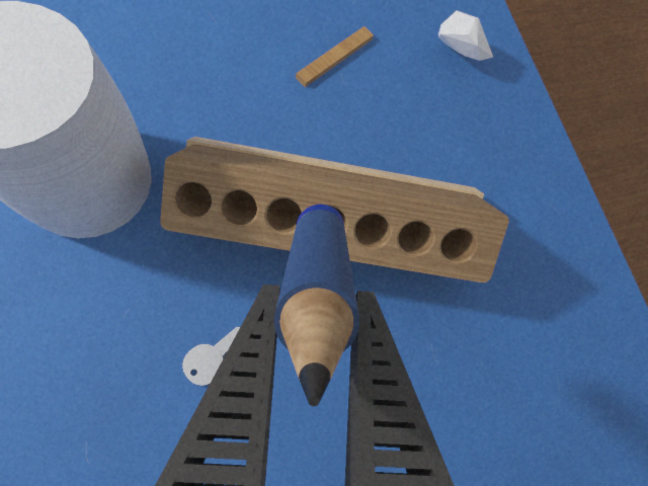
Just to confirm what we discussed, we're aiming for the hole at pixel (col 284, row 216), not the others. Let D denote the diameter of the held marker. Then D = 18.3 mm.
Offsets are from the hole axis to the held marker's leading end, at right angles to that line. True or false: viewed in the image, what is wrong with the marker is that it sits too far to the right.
True

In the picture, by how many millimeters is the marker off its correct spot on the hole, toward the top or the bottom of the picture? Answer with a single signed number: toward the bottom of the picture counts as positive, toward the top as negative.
-17.3 mm

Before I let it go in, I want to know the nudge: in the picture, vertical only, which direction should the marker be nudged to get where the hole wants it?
Down

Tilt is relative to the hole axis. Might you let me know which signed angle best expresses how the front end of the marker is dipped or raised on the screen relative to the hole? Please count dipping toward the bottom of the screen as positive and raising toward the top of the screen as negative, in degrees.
+2°

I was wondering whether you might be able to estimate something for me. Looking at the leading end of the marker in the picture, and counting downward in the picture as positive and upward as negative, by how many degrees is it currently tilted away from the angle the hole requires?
+2°
